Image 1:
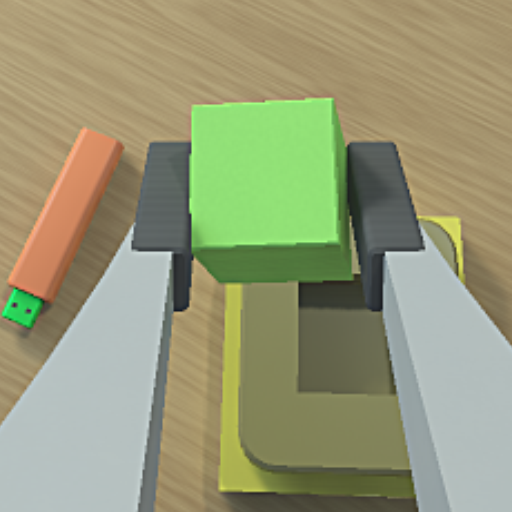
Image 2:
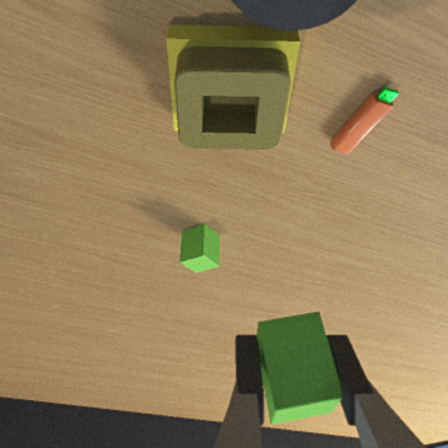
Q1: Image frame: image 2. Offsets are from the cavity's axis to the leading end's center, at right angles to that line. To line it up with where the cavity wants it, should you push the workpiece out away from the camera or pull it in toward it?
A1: Pull in

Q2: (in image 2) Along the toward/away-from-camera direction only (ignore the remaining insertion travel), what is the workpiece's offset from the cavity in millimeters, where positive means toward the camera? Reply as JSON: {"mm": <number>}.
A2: {"mm": -5.1}

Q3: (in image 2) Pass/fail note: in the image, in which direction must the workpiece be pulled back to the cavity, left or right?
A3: Left

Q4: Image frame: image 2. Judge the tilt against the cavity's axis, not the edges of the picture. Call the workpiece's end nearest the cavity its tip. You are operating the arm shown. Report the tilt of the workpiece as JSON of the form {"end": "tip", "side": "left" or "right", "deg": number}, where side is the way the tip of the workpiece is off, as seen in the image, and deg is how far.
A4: {"end": "tip", "side": "left", "deg": 9}

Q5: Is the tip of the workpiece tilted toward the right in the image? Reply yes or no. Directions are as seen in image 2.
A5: no

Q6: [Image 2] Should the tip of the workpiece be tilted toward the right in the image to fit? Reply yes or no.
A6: yes
